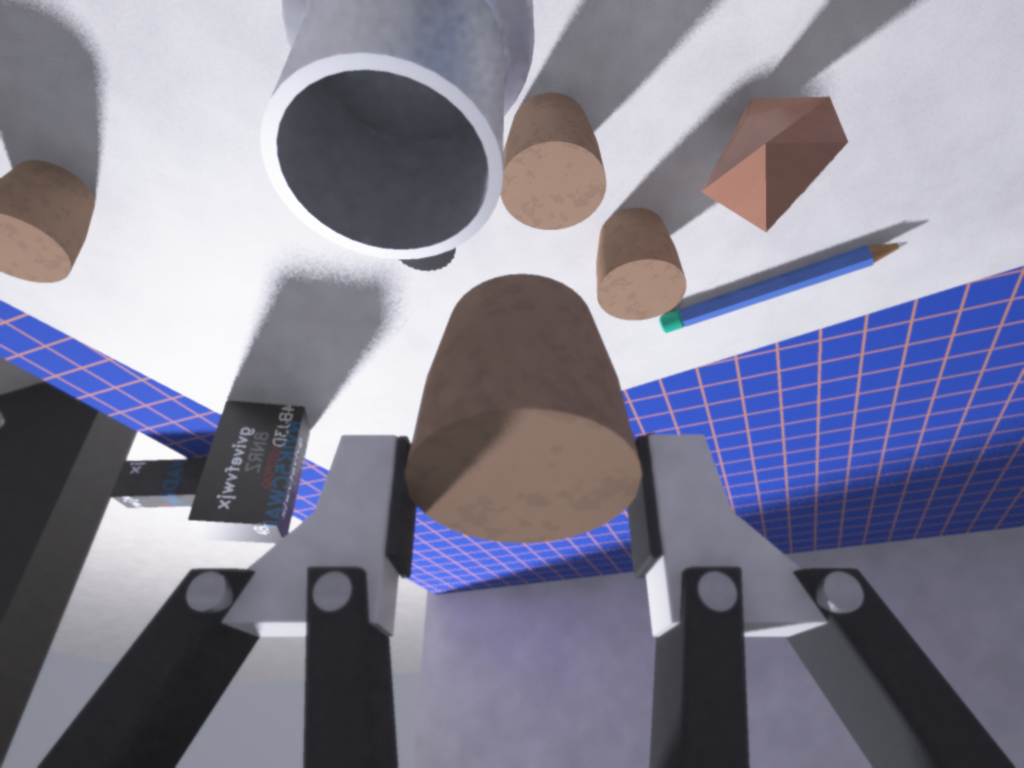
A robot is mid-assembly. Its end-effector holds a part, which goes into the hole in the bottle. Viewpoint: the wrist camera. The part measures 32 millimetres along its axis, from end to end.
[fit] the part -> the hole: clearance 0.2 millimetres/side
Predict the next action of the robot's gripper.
Tilt the part's rear end 9° away from the camera, pivoting on its leading end. Shift the part 24 mm left and 23 mm toward the camera. Then slide it straight in.
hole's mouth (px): (385, 172)
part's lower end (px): (521, 332)
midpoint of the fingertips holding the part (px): (522, 452)
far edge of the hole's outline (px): (389, 249)
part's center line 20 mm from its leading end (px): (522, 420)
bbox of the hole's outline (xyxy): [276, 69, 488, 250]
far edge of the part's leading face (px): (511, 381)
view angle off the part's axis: 42°
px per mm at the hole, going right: 6.7
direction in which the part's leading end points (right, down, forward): [0.00, -0.72, 0.69]
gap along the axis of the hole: 10 mm
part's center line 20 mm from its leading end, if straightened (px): (522, 431)
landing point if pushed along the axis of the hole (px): (520, 289)
